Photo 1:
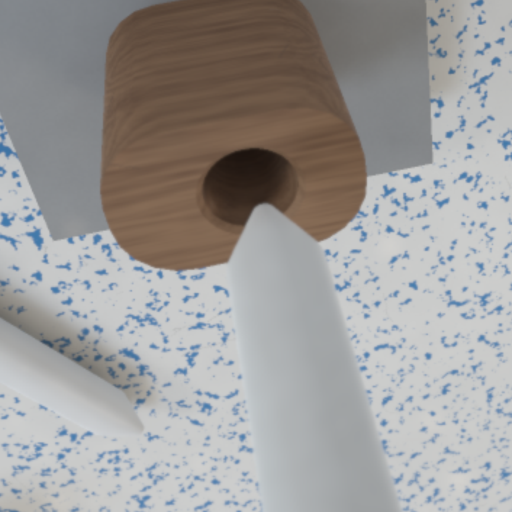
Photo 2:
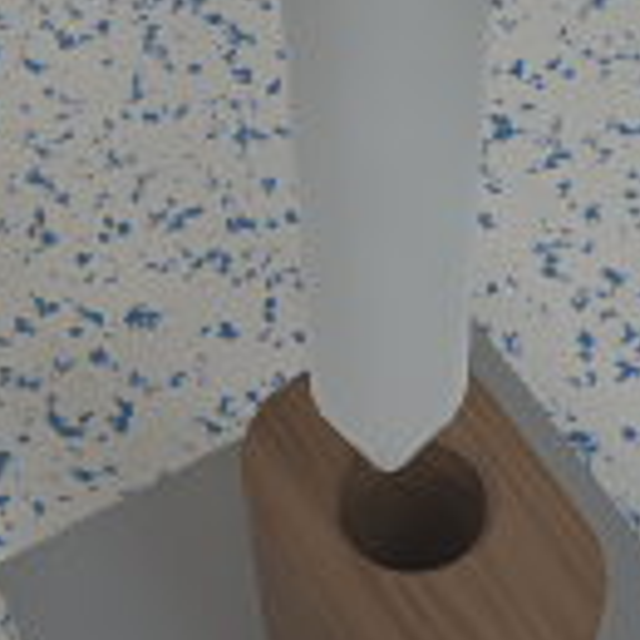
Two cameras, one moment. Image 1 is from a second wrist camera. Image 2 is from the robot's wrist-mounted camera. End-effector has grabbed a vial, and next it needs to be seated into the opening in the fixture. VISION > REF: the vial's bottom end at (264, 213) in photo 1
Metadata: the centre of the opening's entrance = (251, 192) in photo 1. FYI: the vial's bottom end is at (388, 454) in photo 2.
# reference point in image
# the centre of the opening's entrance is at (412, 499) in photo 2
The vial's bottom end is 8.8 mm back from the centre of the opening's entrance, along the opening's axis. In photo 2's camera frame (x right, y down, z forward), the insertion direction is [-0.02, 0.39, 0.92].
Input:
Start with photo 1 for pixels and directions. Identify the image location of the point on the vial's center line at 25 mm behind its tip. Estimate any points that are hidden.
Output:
(289, 325)

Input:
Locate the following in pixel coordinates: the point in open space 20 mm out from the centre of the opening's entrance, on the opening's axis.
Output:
(266, 271)

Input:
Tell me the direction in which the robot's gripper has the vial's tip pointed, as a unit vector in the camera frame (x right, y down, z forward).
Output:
[-0.20, -0.60, 0.78]

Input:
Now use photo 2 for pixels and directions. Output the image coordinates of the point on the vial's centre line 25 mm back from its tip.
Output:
(387, 302)

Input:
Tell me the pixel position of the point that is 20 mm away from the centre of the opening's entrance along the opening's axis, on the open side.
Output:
(414, 393)

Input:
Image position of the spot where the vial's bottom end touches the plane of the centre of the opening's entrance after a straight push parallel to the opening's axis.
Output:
(388, 498)

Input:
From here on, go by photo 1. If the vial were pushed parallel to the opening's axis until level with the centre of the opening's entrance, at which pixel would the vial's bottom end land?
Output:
(257, 180)

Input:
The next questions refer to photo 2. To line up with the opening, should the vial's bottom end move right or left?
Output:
right

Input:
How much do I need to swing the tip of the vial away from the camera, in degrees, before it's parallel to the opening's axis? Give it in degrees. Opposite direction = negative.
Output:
1

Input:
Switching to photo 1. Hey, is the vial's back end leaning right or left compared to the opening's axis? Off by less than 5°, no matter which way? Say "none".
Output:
none

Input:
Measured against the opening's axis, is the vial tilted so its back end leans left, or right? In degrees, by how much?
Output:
1° right
